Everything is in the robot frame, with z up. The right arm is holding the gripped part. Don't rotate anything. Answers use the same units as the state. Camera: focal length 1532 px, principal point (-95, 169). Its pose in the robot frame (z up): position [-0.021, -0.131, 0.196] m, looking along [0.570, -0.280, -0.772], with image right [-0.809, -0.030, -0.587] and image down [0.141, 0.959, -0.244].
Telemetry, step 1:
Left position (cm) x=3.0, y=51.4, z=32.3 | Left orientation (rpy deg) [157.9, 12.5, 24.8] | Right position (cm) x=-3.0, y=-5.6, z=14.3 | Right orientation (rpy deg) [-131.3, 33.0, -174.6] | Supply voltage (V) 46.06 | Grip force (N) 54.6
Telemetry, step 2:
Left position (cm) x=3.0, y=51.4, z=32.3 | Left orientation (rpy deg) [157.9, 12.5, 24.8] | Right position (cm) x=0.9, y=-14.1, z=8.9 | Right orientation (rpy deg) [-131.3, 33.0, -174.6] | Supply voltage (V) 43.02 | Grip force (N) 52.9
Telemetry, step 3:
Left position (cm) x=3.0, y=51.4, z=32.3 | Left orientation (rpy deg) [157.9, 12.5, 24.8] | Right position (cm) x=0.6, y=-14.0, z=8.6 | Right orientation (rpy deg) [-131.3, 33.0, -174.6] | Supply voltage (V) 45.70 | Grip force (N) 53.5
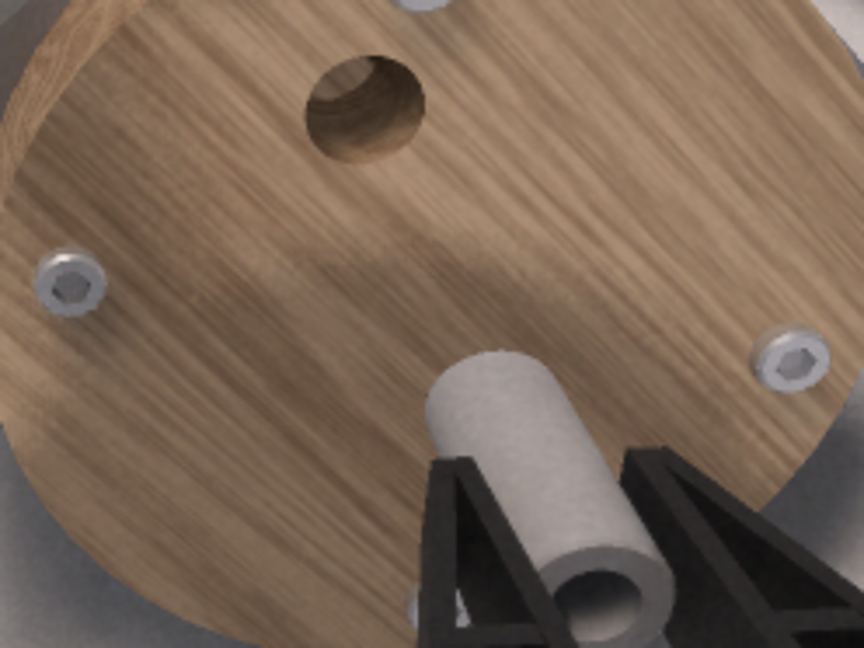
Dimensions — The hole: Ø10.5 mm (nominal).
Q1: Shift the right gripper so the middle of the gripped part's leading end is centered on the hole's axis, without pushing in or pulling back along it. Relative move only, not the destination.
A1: x=-0.1, y=-0.9, z=0.9
